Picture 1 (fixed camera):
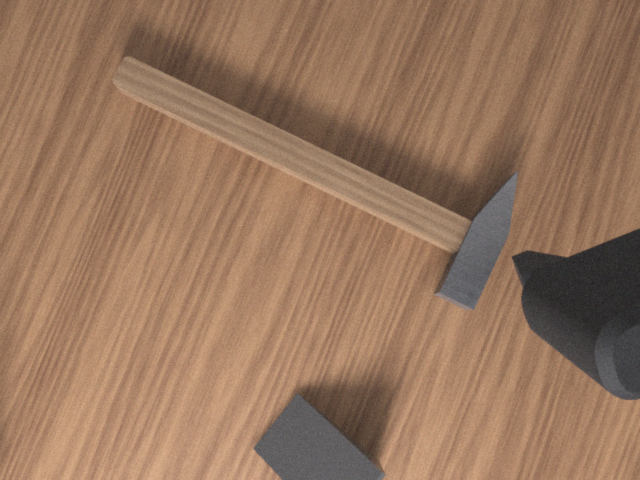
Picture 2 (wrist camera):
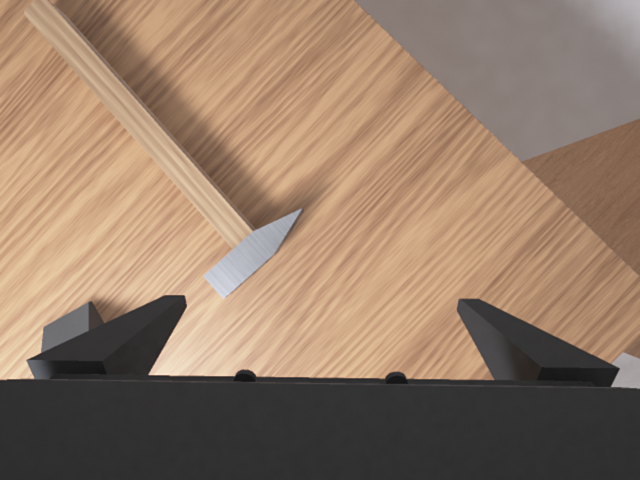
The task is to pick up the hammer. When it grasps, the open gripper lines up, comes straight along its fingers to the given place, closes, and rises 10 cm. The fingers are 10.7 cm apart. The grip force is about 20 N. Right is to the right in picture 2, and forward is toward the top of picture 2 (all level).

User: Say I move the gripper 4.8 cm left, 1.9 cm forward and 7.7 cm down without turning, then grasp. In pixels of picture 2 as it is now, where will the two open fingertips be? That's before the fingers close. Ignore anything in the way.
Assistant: (169, 245) and (330, 247)

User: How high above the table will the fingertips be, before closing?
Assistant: 2.7 cm

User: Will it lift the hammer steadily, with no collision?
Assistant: No.
